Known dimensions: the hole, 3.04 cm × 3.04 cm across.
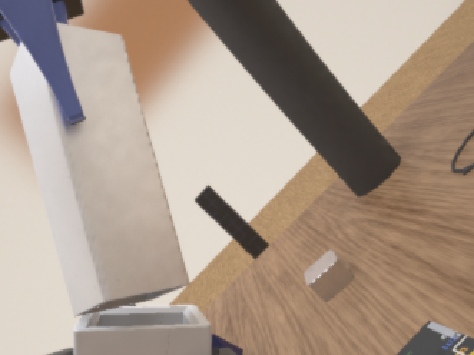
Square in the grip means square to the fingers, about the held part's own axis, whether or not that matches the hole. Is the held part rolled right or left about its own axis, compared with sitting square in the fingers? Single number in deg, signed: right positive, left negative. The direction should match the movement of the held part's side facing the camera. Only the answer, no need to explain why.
28.8
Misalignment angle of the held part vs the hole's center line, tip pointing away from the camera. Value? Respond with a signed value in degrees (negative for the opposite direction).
-13.4
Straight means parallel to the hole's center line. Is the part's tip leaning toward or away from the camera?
It's leaning toward the camera.
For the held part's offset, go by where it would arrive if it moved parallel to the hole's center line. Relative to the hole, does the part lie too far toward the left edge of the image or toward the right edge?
It lies too far toward the left edge.
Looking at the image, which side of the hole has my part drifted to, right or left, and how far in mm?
Left, 4 mm
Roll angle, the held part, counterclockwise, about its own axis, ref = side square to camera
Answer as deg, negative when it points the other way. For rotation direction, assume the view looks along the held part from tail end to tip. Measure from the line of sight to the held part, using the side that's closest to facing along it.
26.0
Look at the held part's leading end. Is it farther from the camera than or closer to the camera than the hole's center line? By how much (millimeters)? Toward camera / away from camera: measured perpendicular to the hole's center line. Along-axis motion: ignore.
Hard to tell from this view: somewhere between 13 mm closer and 1 mm closer. A closer look or another angle would help.
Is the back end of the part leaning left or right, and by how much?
Left, 13.4°
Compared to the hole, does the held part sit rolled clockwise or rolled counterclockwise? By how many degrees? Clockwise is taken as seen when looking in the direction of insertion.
27.2 degrees counterclockwise
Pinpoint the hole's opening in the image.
(143, 315)
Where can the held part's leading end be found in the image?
(131, 300)
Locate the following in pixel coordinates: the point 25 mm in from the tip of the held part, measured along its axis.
(111, 227)
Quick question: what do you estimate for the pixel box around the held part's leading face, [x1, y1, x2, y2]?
[72, 283, 192, 317]
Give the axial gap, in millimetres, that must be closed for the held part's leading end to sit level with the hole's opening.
6 mm
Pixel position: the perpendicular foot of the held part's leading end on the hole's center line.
(143, 297)
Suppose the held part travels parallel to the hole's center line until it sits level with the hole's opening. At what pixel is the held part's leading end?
(131, 318)
